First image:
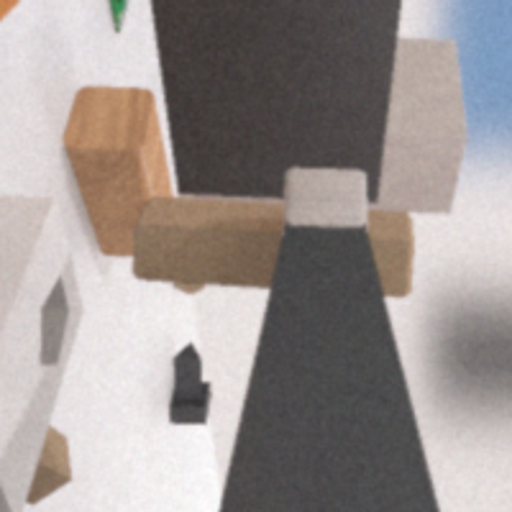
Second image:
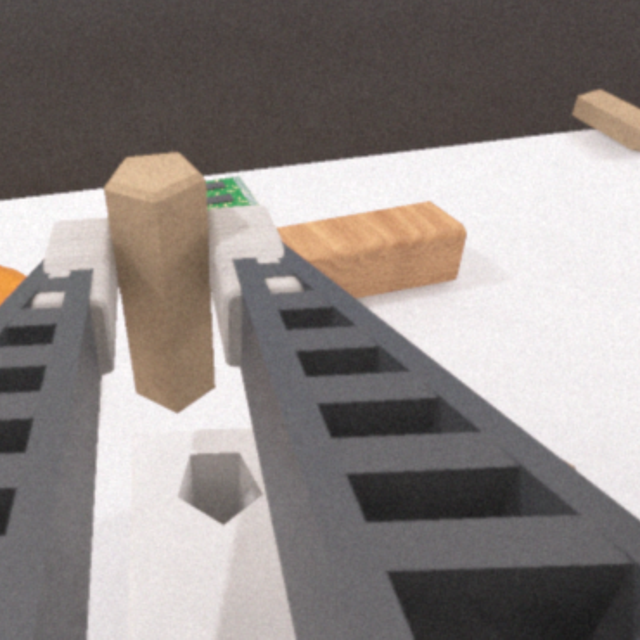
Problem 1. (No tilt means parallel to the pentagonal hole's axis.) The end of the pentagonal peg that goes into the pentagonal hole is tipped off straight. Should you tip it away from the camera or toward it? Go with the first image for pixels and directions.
toward

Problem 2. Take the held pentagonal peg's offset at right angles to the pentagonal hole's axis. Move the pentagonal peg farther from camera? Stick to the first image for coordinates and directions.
No

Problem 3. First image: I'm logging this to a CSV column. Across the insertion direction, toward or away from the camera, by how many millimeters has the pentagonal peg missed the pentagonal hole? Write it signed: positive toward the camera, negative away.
-3

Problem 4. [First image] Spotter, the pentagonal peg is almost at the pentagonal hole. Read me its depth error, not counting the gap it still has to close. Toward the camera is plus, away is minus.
-3 mm

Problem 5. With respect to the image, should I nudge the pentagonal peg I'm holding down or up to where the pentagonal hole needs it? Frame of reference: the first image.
down
